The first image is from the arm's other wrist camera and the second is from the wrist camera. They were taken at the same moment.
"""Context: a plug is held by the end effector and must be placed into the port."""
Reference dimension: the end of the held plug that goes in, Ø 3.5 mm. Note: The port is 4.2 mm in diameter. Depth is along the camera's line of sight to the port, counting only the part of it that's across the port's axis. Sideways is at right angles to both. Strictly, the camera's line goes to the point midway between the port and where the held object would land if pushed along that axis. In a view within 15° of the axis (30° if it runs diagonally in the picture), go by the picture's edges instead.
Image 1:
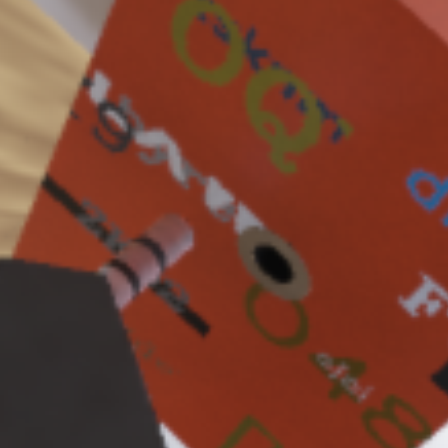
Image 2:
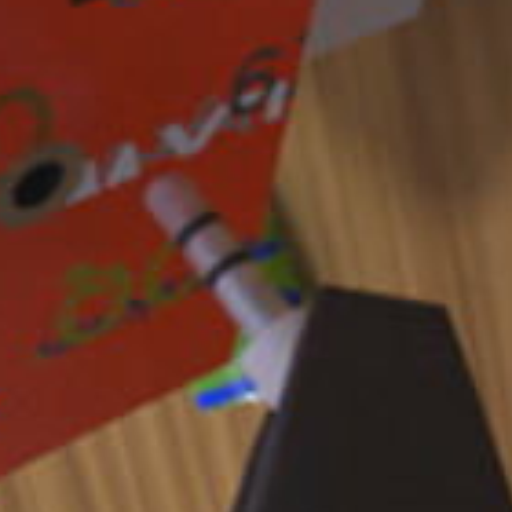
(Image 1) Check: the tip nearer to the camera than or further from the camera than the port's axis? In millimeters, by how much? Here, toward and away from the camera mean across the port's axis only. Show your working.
Image 1: tip at [180, 227], port at [273, 263]
Image 2: tip at [161, 183], port at [38, 184]
Let g be the gap along the axis, d the offset away from image 1's camera, and s the offset downward in image 1
s ≈ -7.5 mm
In image 1 it looks 3.4 mm out along the axis: 0.85 g + 0.53 d + 0.02 s = 3.4
In image 2 it looks 5.1 mm out along the axis: 0.84 g - 0.44 d - 0.32 s = 5.1
Solving: g = 3.7 mm, d = 0.8 mm
Answer: 0.8 mm further
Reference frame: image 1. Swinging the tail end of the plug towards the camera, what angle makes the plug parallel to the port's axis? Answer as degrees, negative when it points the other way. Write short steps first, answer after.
Tip at [180, 227]
10 mm back along its center line: [105, 293]
If it were straight, that would be at [101, 301]
The difference has a component of 7.2 px nearer to the camera
At about 5.7 px/mm, that's 7.2 / 5.7 = 1.3 mm
Its tail end leans asin(1.3 / 10) = 7° that way, so its tip points further from the camera
Answer: -7
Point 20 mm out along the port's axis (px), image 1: [117, 416]
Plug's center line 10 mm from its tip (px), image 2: [246, 292]
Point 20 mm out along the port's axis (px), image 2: [215, 391]
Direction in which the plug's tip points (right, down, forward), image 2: [-0.61, -0.77, 0.20]
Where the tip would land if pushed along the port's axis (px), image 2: [130, 148]
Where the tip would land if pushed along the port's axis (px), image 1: [208, 202]
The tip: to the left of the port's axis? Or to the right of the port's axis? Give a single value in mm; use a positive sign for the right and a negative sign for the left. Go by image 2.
6.4
